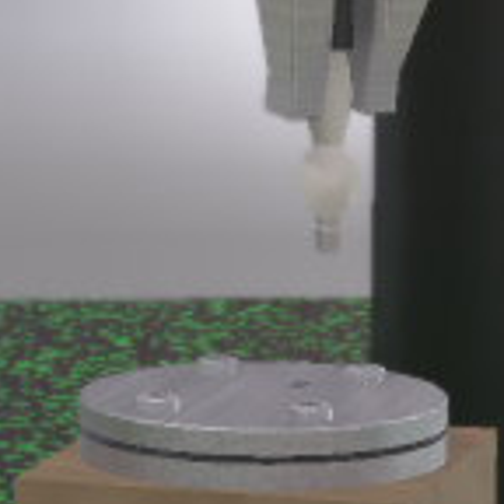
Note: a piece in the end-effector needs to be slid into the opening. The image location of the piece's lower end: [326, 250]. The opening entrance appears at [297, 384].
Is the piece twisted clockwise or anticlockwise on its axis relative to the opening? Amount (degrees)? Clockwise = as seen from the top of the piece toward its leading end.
Unclear from this view: probably between 1° anticlockwise and 42° anticlockwise. A closer look or another angle would help.

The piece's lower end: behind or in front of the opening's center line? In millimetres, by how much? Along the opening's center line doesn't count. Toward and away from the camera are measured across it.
Unclear from this view: somewhere between 9.0 mm in front and 4.0 mm behind. A closer look or another angle would help.
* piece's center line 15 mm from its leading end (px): [327, 149]
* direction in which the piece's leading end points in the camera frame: [0.00, 0.98, 0.22]
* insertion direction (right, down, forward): [0.00, 0.98, 0.22]
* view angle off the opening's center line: 79°
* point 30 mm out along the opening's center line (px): [300, 183]
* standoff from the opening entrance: 19.9 mm
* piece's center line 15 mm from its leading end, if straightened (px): [327, 149]
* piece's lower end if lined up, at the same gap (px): [299, 251]
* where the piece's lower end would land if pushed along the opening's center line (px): [324, 383]
